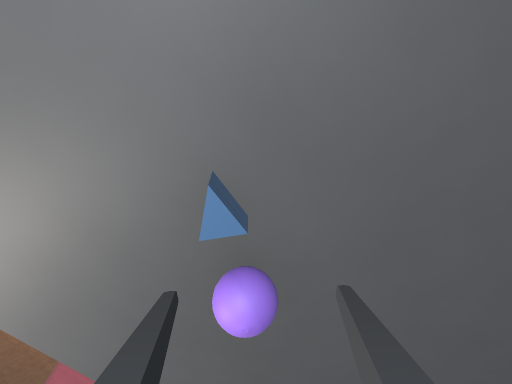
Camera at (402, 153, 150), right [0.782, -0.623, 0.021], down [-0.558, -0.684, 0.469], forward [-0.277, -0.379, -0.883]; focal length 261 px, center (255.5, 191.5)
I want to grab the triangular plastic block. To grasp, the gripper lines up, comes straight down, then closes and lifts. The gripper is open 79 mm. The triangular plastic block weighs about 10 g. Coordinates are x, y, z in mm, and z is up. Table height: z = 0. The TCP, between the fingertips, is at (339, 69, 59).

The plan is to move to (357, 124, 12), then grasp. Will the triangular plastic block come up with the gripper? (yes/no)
no
